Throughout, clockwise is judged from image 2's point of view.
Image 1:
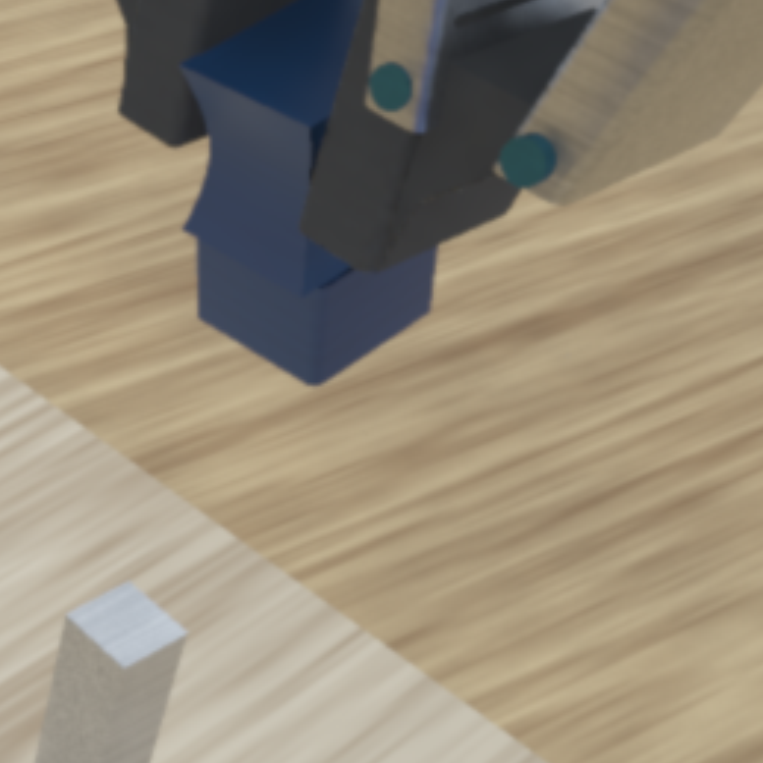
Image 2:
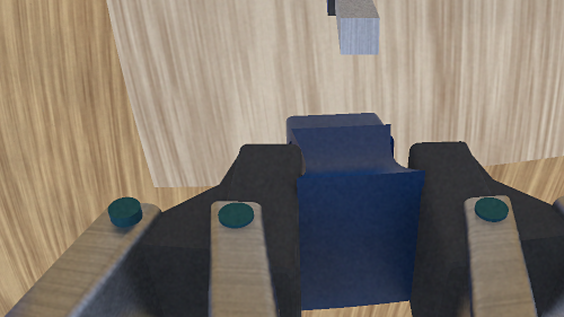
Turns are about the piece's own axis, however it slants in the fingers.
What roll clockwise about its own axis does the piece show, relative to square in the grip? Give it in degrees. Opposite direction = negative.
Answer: -1
